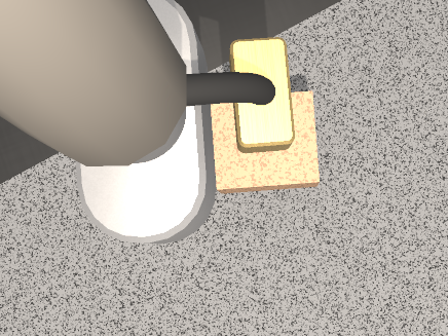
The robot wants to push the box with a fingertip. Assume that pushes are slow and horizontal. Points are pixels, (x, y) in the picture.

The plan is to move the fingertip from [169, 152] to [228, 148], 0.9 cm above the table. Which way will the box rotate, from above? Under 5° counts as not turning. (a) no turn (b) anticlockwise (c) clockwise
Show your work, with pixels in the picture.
In the picture, it goes mostly right.
The center of mass is at [265, 144].
The push's line passes through the center of mass.
Pushing right, through the center of mass, slides it with almost no turn.
Answer: a
